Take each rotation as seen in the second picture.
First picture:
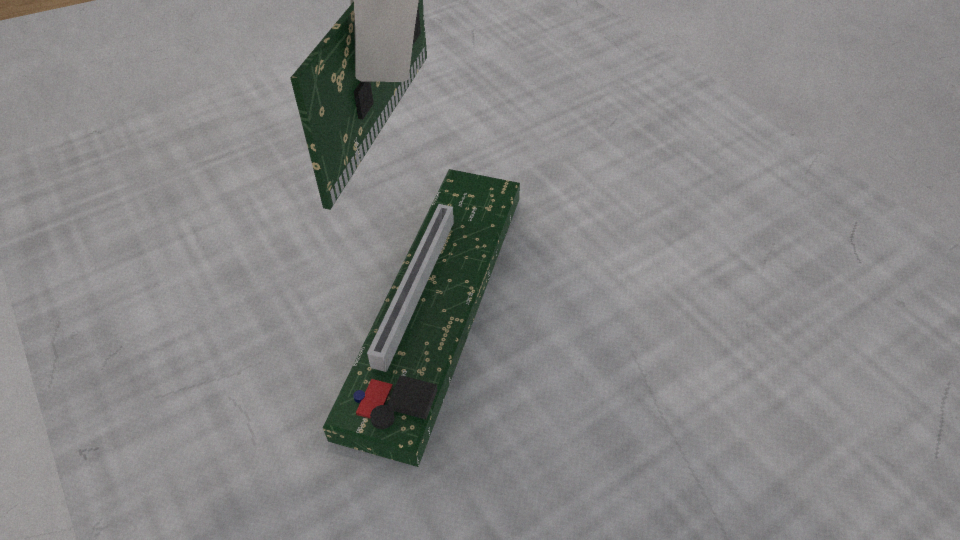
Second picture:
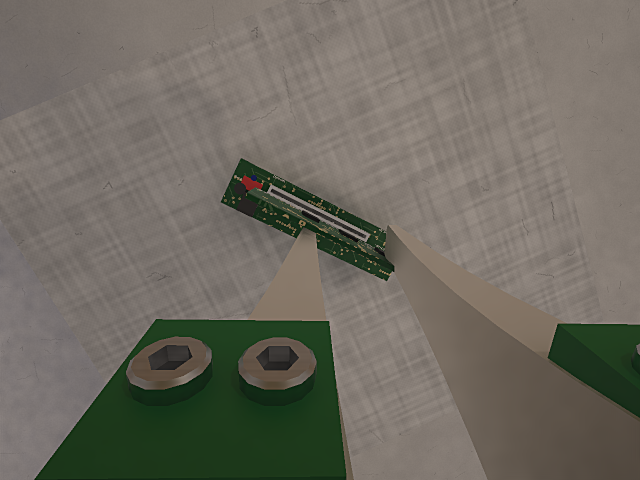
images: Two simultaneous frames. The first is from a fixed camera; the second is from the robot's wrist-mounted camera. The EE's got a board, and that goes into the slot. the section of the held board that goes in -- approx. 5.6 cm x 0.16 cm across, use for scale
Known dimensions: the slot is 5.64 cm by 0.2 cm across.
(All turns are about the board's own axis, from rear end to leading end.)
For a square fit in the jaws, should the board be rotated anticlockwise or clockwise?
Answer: anticlockwise
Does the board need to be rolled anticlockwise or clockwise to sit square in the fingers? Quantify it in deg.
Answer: 26° anticlockwise
